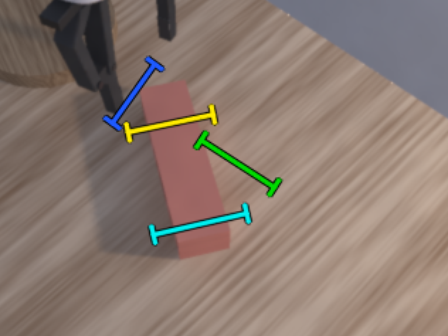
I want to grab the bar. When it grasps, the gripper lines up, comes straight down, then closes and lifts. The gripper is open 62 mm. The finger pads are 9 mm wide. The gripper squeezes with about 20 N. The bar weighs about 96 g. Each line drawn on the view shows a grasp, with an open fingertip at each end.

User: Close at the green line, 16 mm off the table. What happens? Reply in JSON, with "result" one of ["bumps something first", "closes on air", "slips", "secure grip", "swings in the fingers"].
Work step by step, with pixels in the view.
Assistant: Open fingertips: (201, 140) and (274, 187)
Way in: a finger hits the bar at (195, 135).
Answer: {"result": "bumps something first"}
